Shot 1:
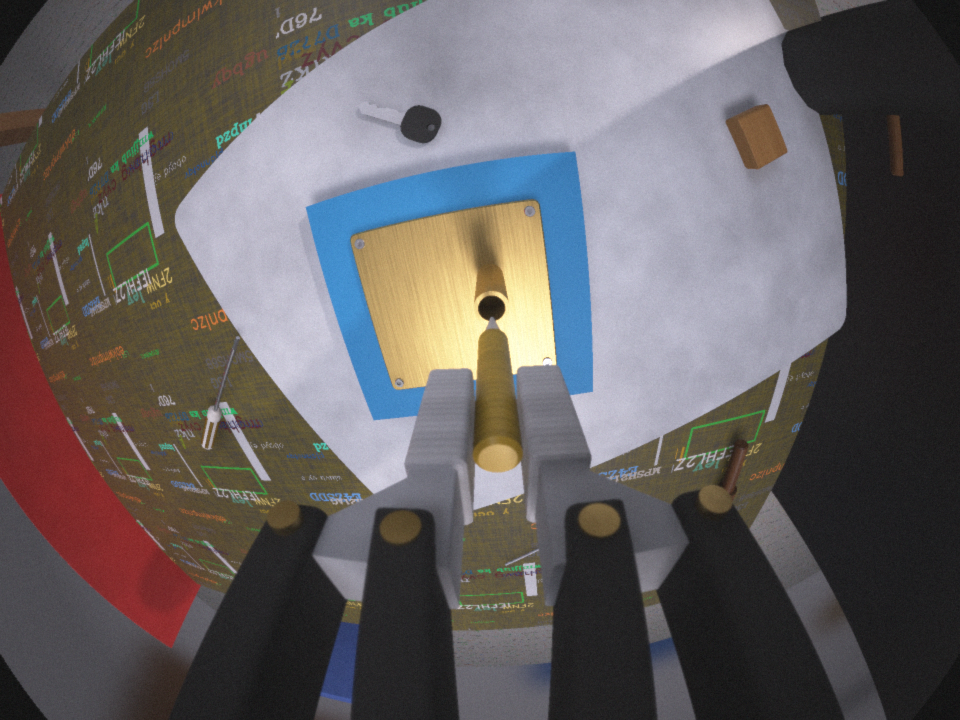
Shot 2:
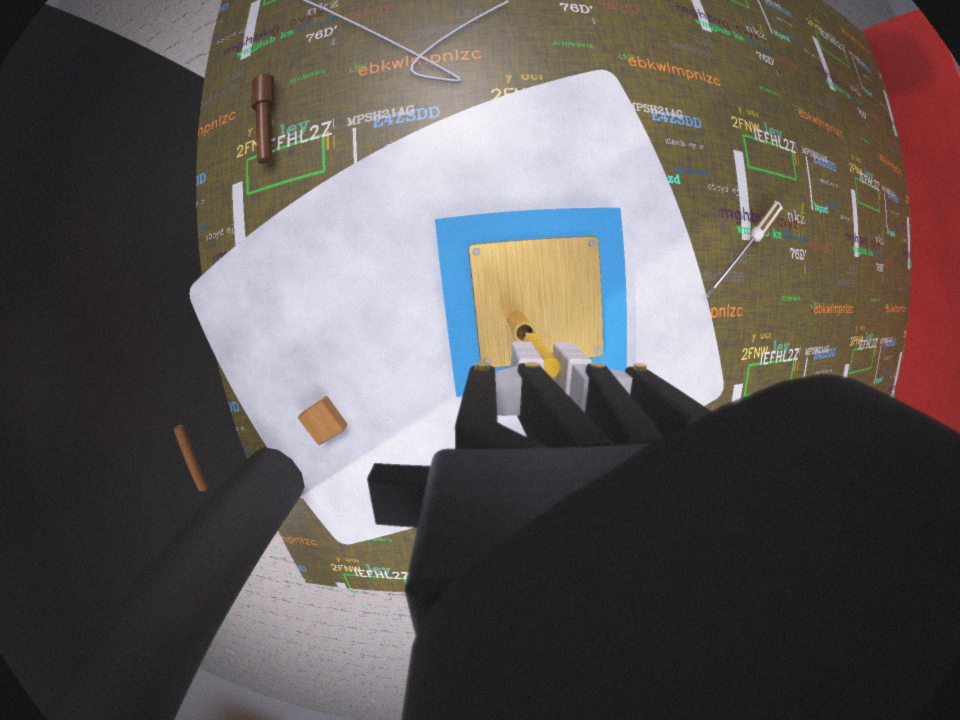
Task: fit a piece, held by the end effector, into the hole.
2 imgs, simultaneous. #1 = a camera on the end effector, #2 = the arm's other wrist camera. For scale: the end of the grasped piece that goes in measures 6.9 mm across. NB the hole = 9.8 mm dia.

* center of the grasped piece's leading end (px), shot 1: [492, 318]
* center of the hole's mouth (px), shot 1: [491, 308]
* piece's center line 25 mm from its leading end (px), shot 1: [493, 351]
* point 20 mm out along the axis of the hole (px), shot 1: [492, 329]
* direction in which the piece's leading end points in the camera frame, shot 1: [0.02, -0.46, 0.89]
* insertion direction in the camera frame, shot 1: [0.02, -0.46, 0.89]
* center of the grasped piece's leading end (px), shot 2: [526, 333]
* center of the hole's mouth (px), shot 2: [524, 332]
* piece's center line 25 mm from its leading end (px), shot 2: [533, 344]
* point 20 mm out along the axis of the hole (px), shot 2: [529, 340]
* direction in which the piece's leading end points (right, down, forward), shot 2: [0.00, -0.27, 0.96]
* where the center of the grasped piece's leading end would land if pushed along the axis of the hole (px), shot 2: [524, 331]
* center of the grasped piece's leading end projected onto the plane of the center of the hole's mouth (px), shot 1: [491, 311]
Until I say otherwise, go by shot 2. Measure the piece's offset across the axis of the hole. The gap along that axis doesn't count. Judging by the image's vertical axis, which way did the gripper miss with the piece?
Up
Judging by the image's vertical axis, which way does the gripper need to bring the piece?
Down
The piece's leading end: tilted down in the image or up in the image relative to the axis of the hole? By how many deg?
0°
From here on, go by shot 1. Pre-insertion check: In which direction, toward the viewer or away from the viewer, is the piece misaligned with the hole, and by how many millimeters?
Away from the viewer, 1.1 mm
